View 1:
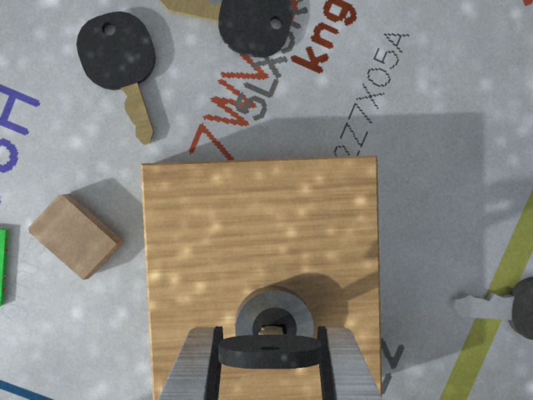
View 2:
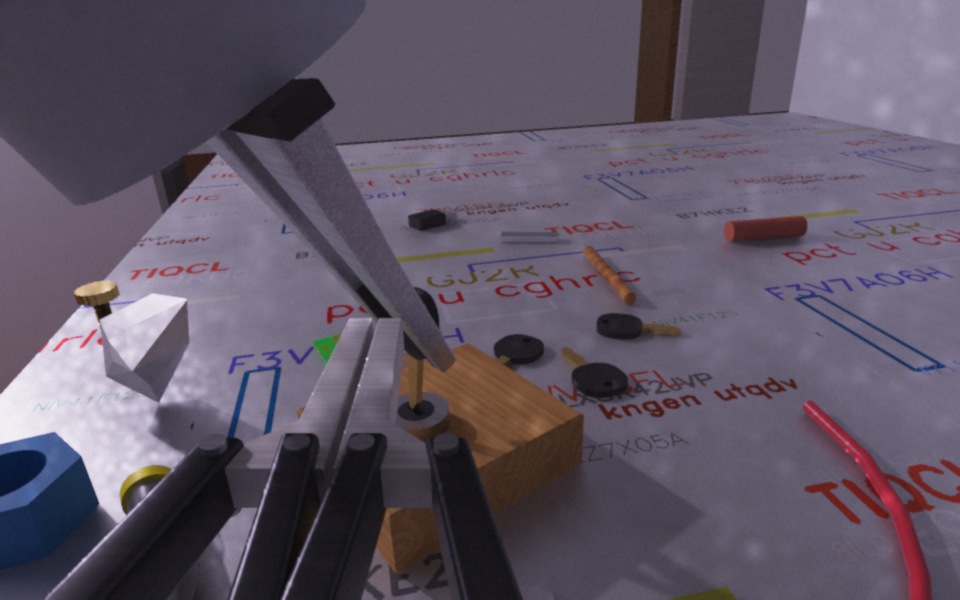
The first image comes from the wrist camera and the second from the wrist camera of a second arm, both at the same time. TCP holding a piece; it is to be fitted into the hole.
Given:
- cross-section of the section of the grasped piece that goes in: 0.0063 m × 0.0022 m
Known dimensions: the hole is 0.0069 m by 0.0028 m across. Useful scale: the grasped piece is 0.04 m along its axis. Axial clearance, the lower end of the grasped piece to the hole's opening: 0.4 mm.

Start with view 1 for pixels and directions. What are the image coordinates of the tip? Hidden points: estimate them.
(270,330)
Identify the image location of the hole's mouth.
(274,329)
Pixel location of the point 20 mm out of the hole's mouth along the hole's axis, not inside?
(280,355)
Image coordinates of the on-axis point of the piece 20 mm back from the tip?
(270,342)
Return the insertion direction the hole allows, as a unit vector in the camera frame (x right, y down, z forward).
[-0.07, -0.07, 1.00]
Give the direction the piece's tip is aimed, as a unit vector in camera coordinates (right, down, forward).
[0.00, 0.09, 1.00]
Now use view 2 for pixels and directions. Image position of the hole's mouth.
(416,409)
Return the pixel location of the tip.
(414,407)
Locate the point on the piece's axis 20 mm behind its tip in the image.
(416,350)
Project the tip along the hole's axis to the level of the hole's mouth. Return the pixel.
(414,408)
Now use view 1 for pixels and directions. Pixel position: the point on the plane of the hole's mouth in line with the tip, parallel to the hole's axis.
(270,329)
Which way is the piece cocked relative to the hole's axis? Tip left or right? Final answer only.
right
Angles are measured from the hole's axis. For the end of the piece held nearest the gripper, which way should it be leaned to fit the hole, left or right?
right
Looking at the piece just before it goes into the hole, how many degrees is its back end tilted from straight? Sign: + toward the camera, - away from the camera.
+10°
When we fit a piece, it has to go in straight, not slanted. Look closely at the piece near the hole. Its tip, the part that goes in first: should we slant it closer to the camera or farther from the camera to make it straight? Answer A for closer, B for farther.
A
